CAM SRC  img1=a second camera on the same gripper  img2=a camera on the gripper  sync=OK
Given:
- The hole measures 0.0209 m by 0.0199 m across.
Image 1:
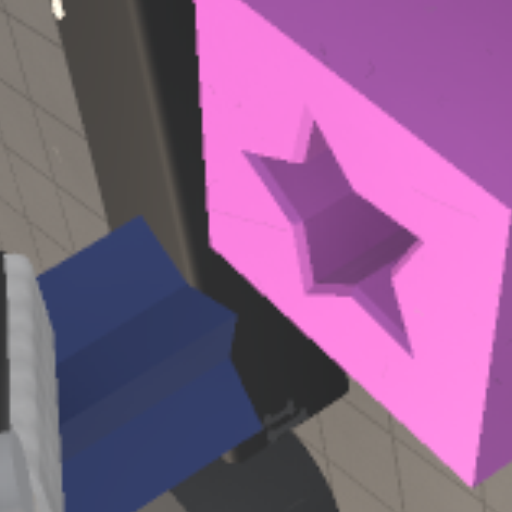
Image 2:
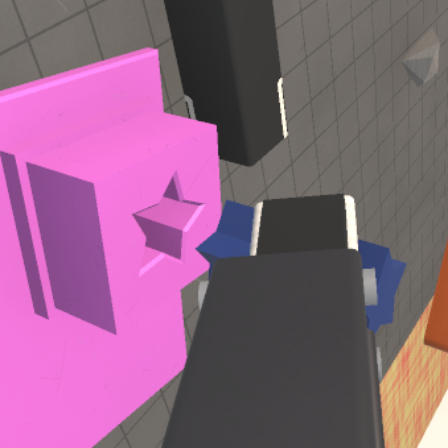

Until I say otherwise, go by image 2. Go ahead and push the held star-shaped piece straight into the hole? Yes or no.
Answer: No. Turn the held star-shaped piece 13.0 deg clockwise, as seen from its rear end. Then slide it straight in.
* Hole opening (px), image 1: (335, 230)
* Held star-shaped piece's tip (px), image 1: (187, 325)
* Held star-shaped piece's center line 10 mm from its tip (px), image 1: (85, 388)
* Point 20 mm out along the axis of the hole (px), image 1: (138, 353)
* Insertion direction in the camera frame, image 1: [0.83, -0.50, 0.26]
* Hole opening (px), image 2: (168, 226)
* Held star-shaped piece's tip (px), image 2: (226, 245)
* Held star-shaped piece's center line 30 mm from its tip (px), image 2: (357, 289)
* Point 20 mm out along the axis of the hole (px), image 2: (245, 252)
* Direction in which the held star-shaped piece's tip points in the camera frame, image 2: [-0.86, -0.25, 0.44]
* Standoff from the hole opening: 15.3 mm
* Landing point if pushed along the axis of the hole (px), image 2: (168, 226)
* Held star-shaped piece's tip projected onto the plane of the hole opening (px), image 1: (336, 232)
